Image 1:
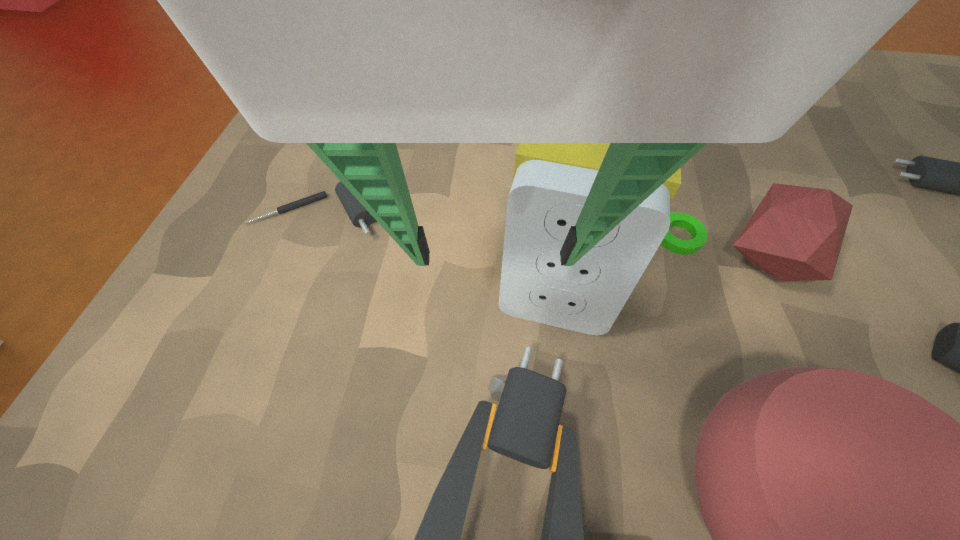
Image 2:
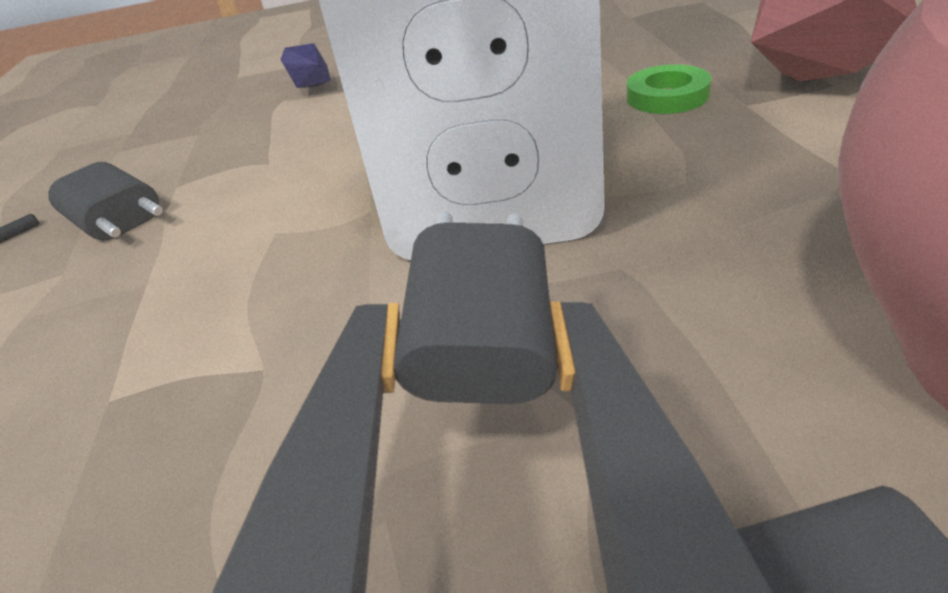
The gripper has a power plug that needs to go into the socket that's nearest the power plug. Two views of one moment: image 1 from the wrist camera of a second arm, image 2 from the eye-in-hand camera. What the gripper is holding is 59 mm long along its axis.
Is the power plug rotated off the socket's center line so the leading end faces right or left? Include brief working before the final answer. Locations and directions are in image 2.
Leading end at [479, 218]
50 mm back along its center line: [475, 346]
If it were straight, that would be at [489, 342]
The difference has a component of 14.1 px left
At about 4.7 px/mm, that's 14.1 / 4.7 = 3.0 mm
Its tail end leans asin(3.0 / 50) = 3° that way, so its leading end points right
Answer: Right

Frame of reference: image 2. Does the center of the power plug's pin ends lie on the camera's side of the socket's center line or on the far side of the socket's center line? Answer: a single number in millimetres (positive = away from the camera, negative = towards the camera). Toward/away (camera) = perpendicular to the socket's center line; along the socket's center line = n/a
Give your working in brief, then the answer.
Image 2: leading end at [479, 218], socket at [482, 164]
Image 1: leading end at [544, 354], socket at [557, 300]
Let g be the gap along the axis, d the offset away from image 2's camera, and s the offset to the right in image 2
s ≈ -2.3 mm
In image 2 it looks 14.2 mm out along the axis: 0.46 g + 0.89 d + 0.01 s = 14.2
In image 1 it looks 31.8 mm out along the axis: 0.85 g + 0.52 d + 0.07 s = 31.8
Solving: g = 40.7 mm, d = -5.1 mm
Answer: -5.1

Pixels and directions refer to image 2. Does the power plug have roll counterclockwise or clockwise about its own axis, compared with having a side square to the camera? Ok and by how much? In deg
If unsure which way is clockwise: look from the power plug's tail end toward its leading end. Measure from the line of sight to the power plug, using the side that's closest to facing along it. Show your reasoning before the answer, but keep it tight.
Across its leading end, its midline runs from [437, 217] to [522, 219]
Square to the camera, that would run from [437, 216] to [522, 219]
So it's rolled about 0°
Answer: 0°

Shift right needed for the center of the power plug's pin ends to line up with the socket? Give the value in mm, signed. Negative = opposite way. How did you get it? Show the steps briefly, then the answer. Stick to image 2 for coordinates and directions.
Leading end at [479, 218], socket at [482, 164]
Gap along the axis ≈ 40.6 mm
Pushed straight in, it lands at [474, 151]
Its miss has a component of 7.1 px left
Scale that way ≈ 3.09 px/mm
Offset = 7.1 / 3.09 = 2.3 mm
Answer: 2.3

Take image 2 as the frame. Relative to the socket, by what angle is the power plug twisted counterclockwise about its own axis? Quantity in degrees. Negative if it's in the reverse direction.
-9
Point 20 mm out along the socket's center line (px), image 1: [552, 327]
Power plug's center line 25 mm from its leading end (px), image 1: [533, 394]
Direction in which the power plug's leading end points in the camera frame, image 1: [0.32, -0.79, 0.53]
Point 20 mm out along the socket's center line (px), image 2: [485, 195]
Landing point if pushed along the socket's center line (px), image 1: [555, 296]
